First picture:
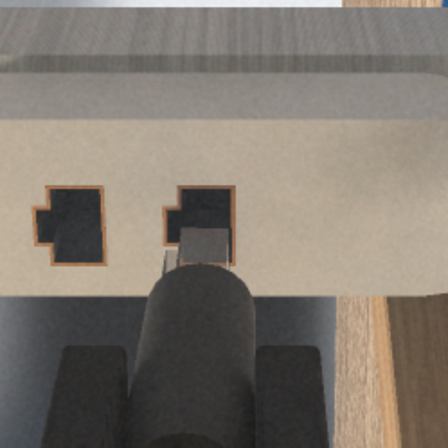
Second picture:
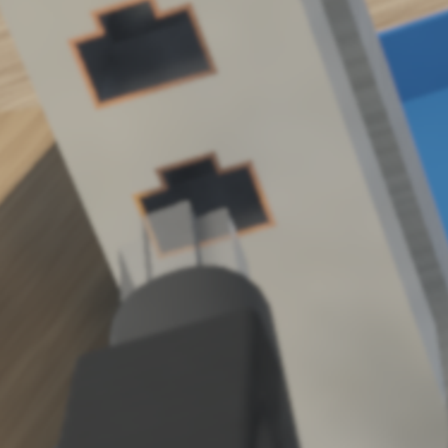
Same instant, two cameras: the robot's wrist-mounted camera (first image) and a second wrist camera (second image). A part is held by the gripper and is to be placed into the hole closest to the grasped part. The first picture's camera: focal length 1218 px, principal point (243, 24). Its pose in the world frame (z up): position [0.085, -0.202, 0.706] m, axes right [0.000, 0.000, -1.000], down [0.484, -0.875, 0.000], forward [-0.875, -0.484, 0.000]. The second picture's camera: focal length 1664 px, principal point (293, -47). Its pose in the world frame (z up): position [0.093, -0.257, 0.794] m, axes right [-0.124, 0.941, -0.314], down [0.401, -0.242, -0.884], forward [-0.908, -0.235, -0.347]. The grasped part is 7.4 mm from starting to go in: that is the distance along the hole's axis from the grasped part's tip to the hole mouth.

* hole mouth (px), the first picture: (206, 226)
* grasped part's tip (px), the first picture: (205, 265)
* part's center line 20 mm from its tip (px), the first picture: (199, 335)
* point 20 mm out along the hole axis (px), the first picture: (202, 306)
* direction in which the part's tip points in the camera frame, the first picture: [0.01, -0.24, 0.97]
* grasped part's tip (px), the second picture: (183, 252)
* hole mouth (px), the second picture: (204, 210)
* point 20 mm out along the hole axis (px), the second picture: (194, 317)
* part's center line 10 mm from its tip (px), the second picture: (189, 303)
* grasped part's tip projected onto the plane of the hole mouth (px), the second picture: (187, 215)
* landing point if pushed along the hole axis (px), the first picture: (206, 237)
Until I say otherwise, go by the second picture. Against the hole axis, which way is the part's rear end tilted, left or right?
right
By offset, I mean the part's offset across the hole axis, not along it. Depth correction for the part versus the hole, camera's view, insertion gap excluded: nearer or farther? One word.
nearer
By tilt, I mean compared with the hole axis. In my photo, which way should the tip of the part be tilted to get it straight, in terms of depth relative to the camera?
Toward the camera
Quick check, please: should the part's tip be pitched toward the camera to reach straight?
Yes
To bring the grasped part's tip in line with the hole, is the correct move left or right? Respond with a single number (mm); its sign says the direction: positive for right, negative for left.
2
